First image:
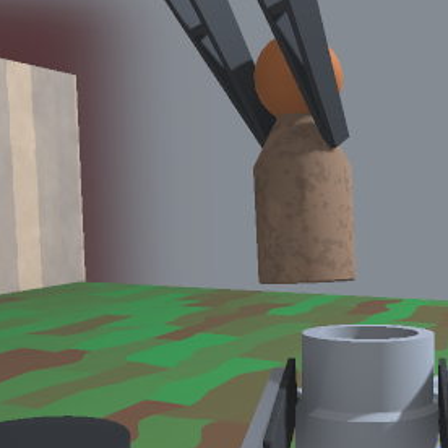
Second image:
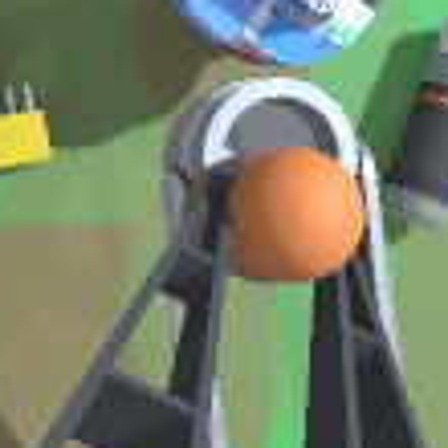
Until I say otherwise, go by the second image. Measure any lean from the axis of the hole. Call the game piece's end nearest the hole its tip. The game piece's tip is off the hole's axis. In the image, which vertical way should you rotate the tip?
Up
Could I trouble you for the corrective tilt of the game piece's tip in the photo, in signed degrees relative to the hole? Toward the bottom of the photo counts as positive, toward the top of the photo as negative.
-2°
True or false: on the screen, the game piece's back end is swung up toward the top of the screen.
True
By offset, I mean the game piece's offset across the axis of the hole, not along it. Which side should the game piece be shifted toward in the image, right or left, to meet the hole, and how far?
Right, 11.1 mm
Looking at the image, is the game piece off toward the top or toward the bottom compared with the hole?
It's off toward the bottom of the image.
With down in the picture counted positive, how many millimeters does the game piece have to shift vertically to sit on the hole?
-11.1 mm
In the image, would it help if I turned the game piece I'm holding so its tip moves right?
No
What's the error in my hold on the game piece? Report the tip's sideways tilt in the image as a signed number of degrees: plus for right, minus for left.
3°
